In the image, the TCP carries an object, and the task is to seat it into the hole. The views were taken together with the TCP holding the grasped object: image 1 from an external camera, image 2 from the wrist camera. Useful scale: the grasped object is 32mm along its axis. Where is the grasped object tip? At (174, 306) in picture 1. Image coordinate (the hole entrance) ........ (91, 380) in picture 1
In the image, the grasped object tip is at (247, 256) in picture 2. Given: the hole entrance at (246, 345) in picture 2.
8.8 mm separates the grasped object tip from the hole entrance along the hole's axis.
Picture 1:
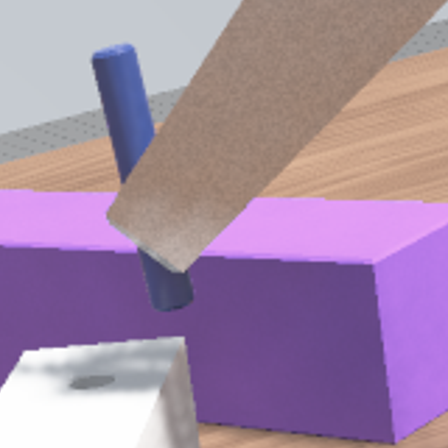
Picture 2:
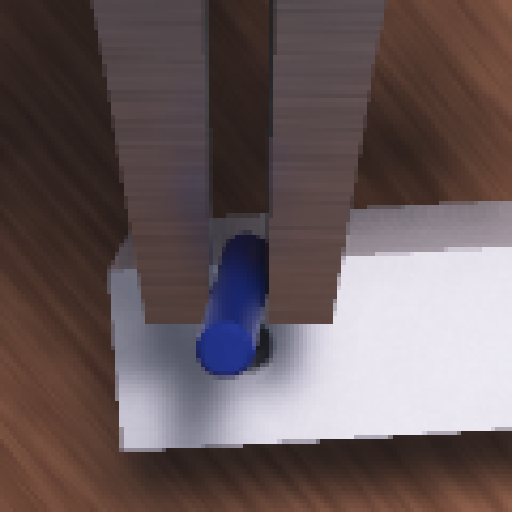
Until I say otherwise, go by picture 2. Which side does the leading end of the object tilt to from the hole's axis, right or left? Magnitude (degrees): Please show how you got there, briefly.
Leading end at (247, 256)
30 mm back along its center line: (226, 345)
If it were straight, that would be at (238, 313)
The difference has a component of 12.1 px left
At about 11.16 px/mm, that's 12.1 / 11.16 = 1.1 mm
Its tail end leans asin(1.1 / 30) = 2° that way, so its leading end points right
Final answer: Right, 2 deg

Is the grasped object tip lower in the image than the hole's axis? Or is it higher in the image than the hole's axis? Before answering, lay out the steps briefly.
Leading end at (247, 256), hole at (246, 345)
Gap along the axis ≈ 8.8 mm
Pushed straight in, it lands at (249, 242)
Its miss has a component of 103.5 px up in the image
Scale that way ≈ 8.92 px/mm
Offset = 103.5 / 8.92 = 11.6 mm
Final answer: Higher

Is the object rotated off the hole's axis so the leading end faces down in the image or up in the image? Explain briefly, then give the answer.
Leading end at (247, 256)
30 mm back along its center line: (226, 345)
If it were straight, that would be at (238, 313)
The difference has a component of 32.3 px down in the image
At about 10.92 px/mm, that's 32.3 / 10.92 = 3.0 mm
Its tail end leans asin(3.0 / 30) = 6° that way, so its leading end points up in the image
Final answer: Up

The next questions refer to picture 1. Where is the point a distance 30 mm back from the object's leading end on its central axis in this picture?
(115, 64)

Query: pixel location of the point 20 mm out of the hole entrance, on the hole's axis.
(66, 224)

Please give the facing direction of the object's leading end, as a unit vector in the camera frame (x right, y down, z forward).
[0.27, 0.94, 0.22]

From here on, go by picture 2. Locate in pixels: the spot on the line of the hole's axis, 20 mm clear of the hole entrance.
(241, 389)

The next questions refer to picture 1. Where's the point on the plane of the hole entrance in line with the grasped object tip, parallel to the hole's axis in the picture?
(184, 375)
